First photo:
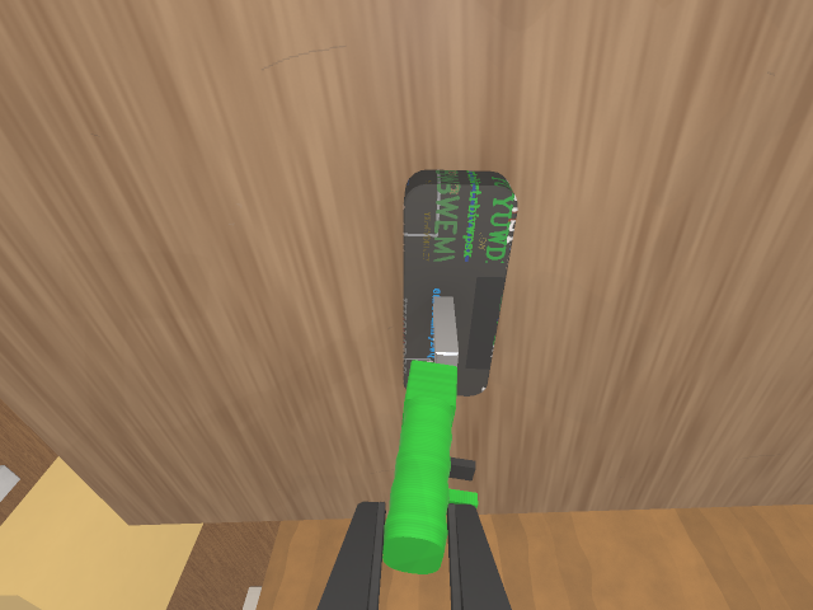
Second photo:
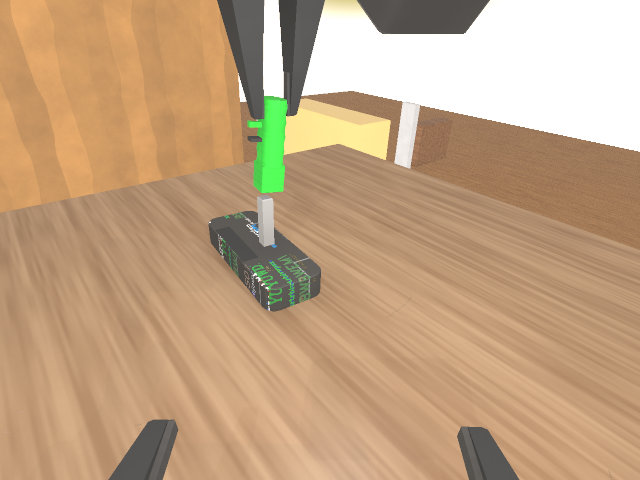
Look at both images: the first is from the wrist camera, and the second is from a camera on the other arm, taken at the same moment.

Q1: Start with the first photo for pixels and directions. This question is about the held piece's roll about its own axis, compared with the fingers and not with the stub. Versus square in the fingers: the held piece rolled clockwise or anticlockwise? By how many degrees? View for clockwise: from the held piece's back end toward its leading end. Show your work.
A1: Across its leading end, its midline runs from (409, 375) to (454, 382)
Square in the fingers, that would run from (409, 376) to (454, 380)
So it's rolled about 4° clockwise
Answer: Clockwise, 4°
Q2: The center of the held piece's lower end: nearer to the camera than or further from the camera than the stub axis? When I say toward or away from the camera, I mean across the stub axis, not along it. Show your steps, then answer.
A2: The first photo: leading end at (432, 378), stub at (446, 362)
The second photo: leading end at (268, 188), stub at (265, 197)
Let g be the gap along the axis, d the offset away from the first photo's camera, and s the offset to the right in the first photo
s ≈ -5.2 mm
In the first photo it looks 5.4 mm out along the axis: 0.69 g + 0.73 d + 0.02 s = 5.4
In the second photo it looks 5.7 mm out along the axis: 0.92 g + 0.34 d - 0.2 s = 5.7
Solving: g = 3.5 mm, d = 4.2 mm
Answer: Further
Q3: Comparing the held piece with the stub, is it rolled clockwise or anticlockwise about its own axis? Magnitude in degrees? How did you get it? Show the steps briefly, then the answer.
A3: Across its leading end, its midline runs from (409, 375) to (454, 382)
Matched to the stub, that would run from (409, 376) to (454, 380)
So it's rolled about 4° clockwise
Answer: Clockwise, 4°
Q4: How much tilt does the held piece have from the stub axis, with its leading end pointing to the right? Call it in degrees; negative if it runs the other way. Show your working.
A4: Leading end at (432, 378)
50 mm back along its center line: (415, 526)
If it were straight, that would be at (435, 527)
The difference has a component of 19.4 px to the left
At about 4.1 px/mm, that's 19.4 / 4.1 = 4.7 mm
Its back end leans asin(4.7 / 50) = 5° that way, so its leading end points to the right
Answer: +5
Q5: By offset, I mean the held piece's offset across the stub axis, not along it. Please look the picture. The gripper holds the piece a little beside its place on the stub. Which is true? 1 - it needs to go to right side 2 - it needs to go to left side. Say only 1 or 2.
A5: 1
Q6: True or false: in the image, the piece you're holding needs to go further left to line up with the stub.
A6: False
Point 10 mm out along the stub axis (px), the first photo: (448, 383)
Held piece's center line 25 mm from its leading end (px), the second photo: (270, 151)
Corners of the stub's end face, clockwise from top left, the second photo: (258, 196), (267, 194), (271, 198), (262, 200)
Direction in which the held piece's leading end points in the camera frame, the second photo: [-0.11, 0.89, 0.45]
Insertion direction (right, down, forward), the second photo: [-0.04, 0.87, 0.50]
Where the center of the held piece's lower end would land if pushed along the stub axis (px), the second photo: (268, 193)
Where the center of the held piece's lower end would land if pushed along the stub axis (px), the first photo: (432, 371)
